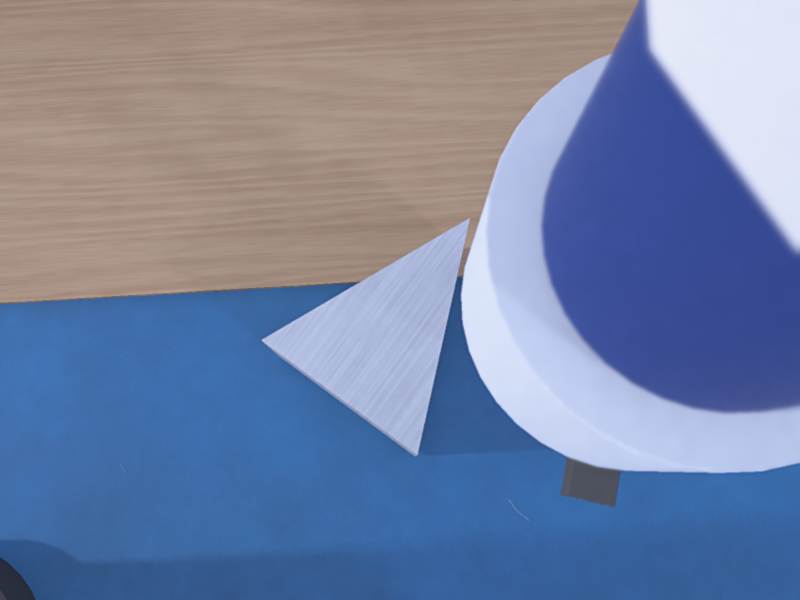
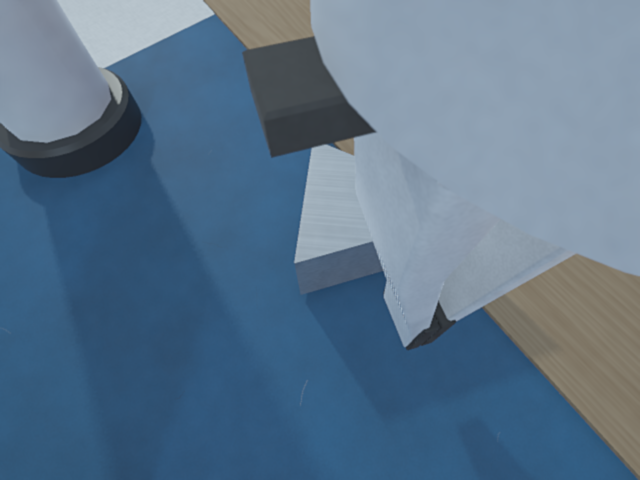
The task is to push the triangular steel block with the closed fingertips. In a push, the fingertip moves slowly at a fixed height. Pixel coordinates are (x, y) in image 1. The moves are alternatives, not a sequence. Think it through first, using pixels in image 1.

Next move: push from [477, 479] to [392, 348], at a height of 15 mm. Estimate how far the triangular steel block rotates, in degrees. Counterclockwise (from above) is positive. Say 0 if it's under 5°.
Center of mass: [384, 343]
Looking along the push, its line passes 2 mm right of the center of mass.
The fingertip meets that side 44° from head-on, so it slides along it, and the force ends up left of the center of mass.
That turns it clockwise.
Answer: -15

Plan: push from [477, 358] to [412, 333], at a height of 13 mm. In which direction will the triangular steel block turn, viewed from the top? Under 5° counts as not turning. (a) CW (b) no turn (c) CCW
Center of mass: [384, 343]
Looking along the push, its line passes 10 mm right of the center of mass.
Pushing on the right turns it counterclockwise.
Answer: c

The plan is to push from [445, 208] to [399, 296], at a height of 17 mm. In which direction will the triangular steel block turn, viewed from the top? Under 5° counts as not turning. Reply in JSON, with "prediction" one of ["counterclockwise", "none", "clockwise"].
Center of mass: [384, 343]
Looking along the push, its line passes 4 mm right of the center of mass.
The fingertip meets that side 59° from head-on, so it slides along it, and the force ends up left of the center of mass.
That turns it clockwise.
Answer: {"prediction": "clockwise"}

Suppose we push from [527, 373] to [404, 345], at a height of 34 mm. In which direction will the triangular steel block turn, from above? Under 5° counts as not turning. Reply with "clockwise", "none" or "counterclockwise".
Center of mass: [384, 343]
Looking along the push, its line passes 1 mm left of the center of mass.
That leaves almost no lever to turn it.
Answer: none

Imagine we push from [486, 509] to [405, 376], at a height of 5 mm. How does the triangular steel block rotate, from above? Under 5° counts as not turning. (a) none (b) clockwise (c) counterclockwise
Center of mass: [384, 343]
Looking along the push, its line passes 1 mm right of the center of mass.
The fingertip meets that side 46° from head-on, so it slides along it, and the force ends up left of the center of mass.
That turns it clockwise.
Answer: b

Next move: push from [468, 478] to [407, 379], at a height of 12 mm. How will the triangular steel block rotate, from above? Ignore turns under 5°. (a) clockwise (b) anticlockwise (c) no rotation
Center of mass: [384, 343]
Looking along the push, its line passes 1 mm right of the center of mass.
The fingertip meets that side 46° from head-on, so it slides along it, and the force ends up left of the center of mass.
That turns it clockwise.
Answer: a
